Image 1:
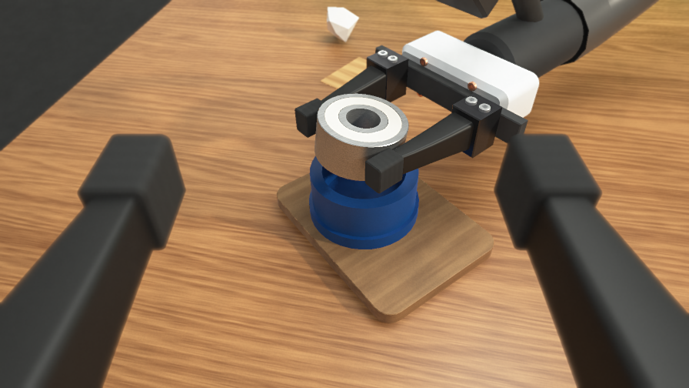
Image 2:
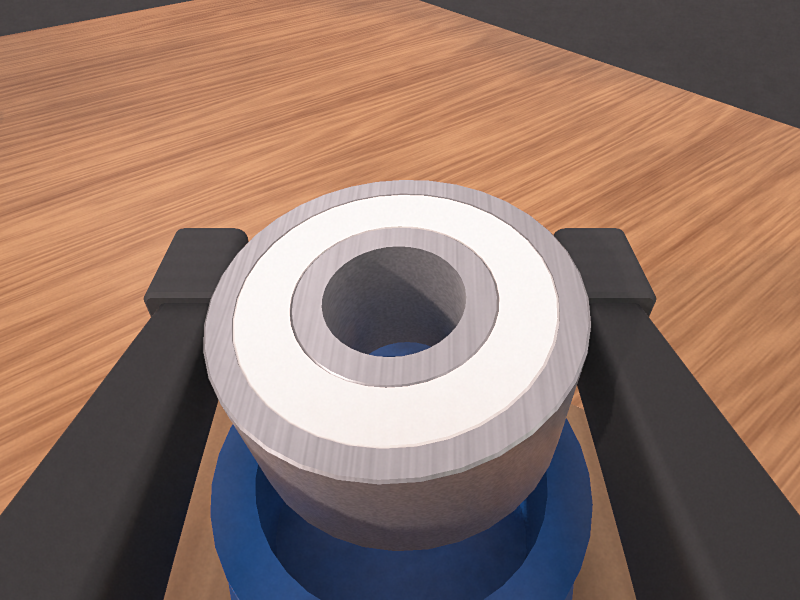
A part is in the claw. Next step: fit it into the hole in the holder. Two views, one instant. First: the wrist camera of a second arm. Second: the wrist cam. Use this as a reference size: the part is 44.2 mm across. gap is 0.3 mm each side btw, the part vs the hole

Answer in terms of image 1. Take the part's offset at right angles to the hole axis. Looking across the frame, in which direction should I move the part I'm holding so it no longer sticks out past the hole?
To the right.
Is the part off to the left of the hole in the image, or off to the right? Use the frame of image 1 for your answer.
It's off to the left.
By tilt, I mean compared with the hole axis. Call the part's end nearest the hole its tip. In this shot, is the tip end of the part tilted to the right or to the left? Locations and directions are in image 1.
It's tilted to the left.
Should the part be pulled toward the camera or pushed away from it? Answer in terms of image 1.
pushed
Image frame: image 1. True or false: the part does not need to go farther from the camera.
False
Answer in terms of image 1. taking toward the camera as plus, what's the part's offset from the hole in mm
+2.1 mm
